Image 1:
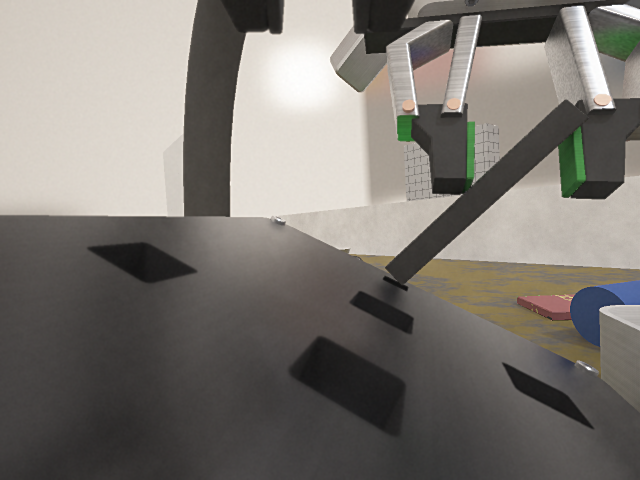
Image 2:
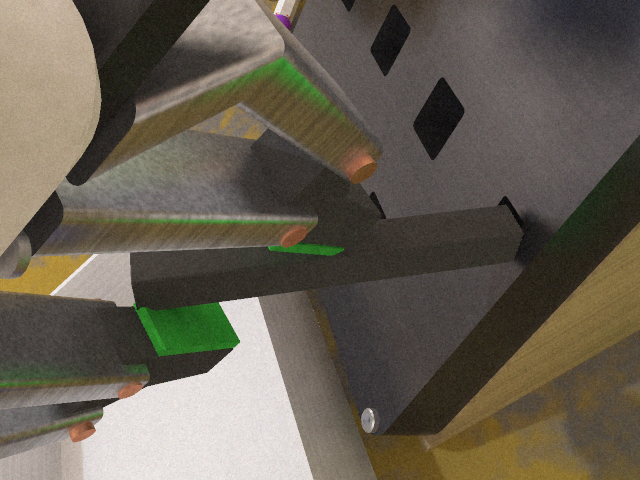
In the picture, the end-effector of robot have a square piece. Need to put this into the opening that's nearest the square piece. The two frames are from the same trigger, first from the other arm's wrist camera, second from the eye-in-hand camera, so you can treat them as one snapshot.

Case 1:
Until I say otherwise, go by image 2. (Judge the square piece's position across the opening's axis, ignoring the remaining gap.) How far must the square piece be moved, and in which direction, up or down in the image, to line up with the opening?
1.5 mm up

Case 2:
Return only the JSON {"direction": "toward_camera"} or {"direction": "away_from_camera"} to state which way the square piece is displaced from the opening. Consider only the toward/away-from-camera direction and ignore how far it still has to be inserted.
{"direction": "toward_camera"}

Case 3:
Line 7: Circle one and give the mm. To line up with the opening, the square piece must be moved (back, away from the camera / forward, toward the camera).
Back, away from the camera, 4.7 mm

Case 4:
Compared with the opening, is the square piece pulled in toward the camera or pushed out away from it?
Pulled in

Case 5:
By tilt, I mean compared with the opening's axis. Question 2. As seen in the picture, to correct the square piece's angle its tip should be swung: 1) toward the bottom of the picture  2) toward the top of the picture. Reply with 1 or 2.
1

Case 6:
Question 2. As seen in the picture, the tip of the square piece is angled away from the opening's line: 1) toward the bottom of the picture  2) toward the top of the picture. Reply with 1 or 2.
2

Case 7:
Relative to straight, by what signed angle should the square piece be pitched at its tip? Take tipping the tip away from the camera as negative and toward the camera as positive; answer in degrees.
-14.3°

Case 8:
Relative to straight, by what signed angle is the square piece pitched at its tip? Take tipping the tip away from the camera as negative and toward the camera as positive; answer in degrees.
+14.3°

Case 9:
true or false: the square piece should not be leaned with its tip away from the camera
false
